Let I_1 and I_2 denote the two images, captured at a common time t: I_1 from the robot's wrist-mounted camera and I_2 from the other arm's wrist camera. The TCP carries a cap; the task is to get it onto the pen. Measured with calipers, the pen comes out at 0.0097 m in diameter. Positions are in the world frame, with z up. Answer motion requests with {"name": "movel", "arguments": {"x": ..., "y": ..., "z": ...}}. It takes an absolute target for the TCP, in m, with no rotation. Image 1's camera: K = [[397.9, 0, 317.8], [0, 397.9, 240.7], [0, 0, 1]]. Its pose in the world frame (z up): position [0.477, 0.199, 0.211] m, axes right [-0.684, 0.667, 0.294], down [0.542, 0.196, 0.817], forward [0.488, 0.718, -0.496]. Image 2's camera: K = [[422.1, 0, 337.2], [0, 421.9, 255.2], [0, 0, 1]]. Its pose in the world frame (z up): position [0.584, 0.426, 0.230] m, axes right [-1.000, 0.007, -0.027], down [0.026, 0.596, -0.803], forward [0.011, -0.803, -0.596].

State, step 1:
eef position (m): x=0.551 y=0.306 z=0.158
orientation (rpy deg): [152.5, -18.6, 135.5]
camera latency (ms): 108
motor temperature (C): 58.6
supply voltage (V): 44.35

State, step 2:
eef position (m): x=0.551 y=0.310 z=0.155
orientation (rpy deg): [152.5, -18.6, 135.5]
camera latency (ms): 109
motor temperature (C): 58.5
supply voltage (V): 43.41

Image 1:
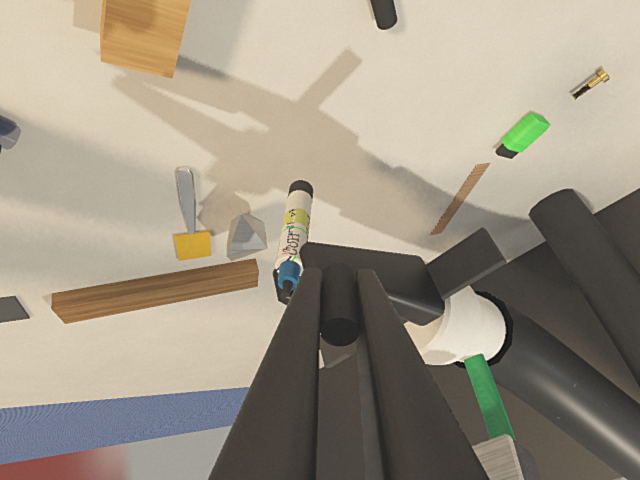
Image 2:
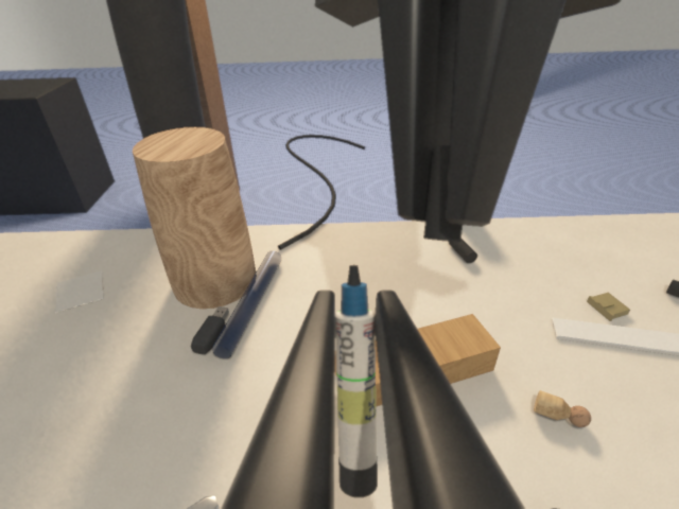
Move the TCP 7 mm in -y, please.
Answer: {"name": "movel", "arguments": {"x": 0.551, "y": 0.303, "z": 0.155}}
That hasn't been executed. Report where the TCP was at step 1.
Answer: x=0.551 y=0.306 z=0.158
